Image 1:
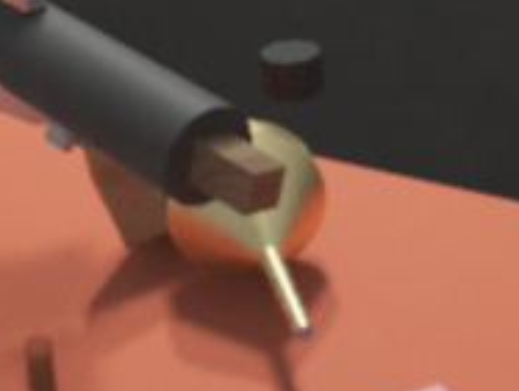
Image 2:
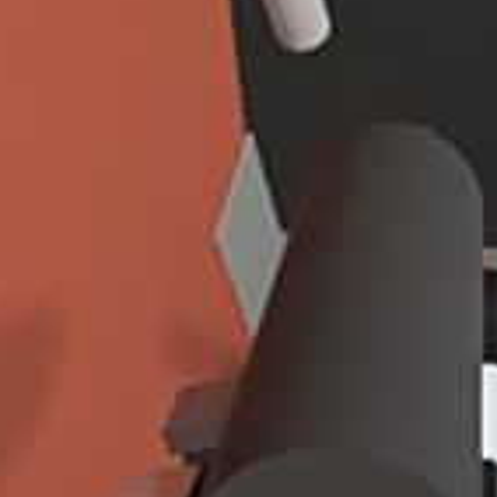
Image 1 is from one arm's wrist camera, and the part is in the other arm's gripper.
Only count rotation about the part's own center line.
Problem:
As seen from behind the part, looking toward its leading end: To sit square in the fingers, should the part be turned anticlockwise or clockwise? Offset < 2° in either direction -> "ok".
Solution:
Clockwise
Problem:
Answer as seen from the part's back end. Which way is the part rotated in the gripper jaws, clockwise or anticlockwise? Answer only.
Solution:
Anticlockwise
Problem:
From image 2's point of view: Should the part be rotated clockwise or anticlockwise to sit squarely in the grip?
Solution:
Clockwise
